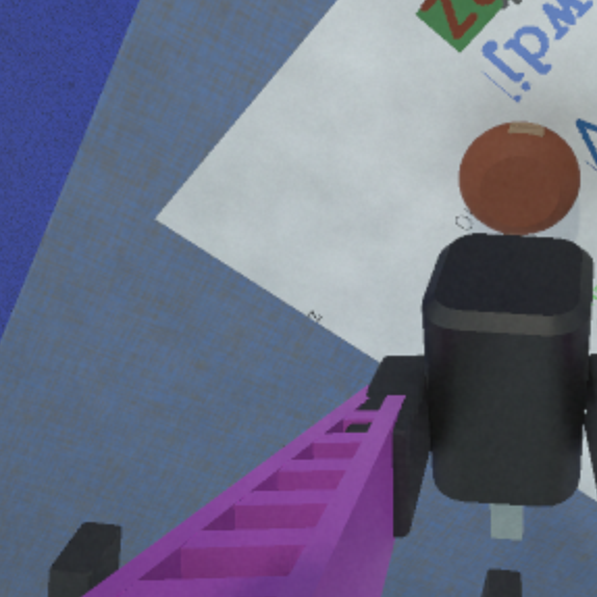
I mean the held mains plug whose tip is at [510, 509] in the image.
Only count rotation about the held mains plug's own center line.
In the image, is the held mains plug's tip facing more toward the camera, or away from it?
Away
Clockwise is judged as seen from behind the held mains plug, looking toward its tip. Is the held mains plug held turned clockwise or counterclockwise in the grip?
Clockwise
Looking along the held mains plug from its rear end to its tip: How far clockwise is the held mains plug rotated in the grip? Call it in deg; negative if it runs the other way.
6
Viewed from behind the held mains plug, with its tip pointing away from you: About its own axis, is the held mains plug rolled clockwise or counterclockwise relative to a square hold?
Clockwise
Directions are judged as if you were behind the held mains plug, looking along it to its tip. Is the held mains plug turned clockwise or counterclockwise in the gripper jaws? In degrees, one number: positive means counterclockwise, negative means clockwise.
-6
